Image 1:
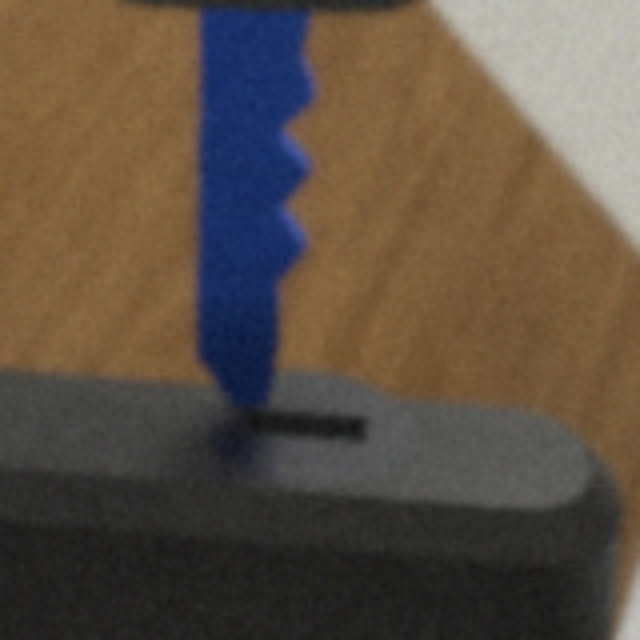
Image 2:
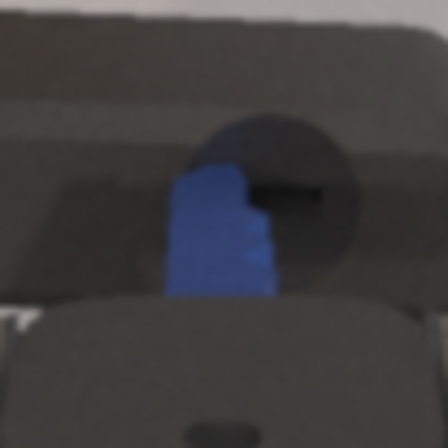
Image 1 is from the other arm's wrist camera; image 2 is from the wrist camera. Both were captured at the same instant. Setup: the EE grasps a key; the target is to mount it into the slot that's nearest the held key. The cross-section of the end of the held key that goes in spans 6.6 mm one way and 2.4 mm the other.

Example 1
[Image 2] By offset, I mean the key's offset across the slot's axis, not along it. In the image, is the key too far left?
Yes
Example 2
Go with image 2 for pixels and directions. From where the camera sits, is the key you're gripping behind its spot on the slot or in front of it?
In front
